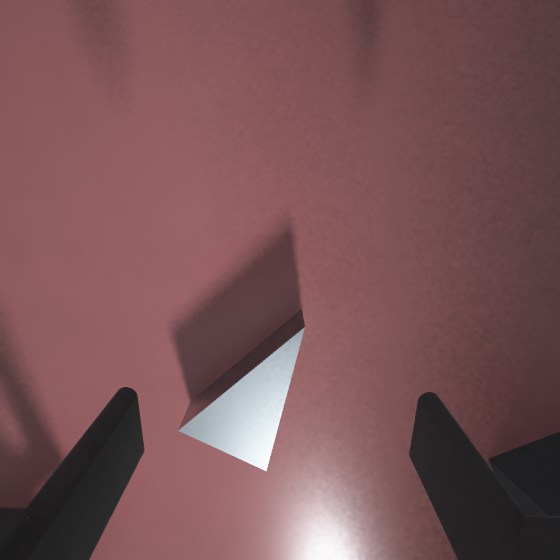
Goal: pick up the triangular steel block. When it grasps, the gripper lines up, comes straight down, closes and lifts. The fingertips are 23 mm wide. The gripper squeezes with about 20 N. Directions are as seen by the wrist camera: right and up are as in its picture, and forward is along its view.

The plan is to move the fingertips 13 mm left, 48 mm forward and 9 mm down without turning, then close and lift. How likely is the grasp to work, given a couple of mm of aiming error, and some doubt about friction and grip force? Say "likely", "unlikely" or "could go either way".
likely

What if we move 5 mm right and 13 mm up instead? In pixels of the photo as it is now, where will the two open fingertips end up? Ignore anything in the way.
(161, 371) and (429, 375)
